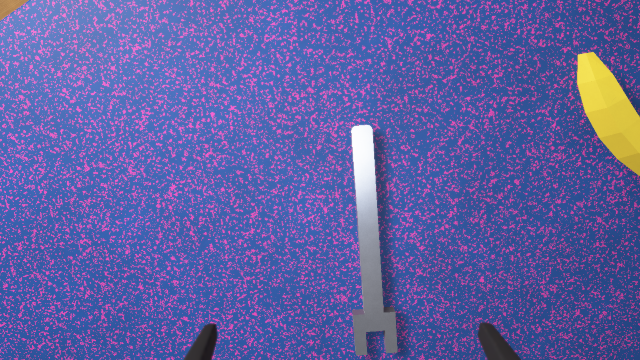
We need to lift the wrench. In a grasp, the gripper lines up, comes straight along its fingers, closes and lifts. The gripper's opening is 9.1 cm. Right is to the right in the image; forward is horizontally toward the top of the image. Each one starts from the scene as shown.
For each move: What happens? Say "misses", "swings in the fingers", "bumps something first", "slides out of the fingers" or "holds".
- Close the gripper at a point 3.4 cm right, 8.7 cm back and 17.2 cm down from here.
holds
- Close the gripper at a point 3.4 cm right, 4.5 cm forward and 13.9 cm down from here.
misses
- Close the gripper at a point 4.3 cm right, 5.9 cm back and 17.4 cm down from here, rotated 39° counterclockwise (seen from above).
swings in the fingers
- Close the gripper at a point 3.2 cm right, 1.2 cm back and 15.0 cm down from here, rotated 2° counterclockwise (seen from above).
misses
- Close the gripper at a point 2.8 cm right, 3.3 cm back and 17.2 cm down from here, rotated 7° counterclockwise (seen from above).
holds
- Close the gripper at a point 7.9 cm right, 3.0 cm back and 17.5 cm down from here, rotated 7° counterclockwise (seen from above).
bumps something first
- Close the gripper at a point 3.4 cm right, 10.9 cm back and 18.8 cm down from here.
bumps something first
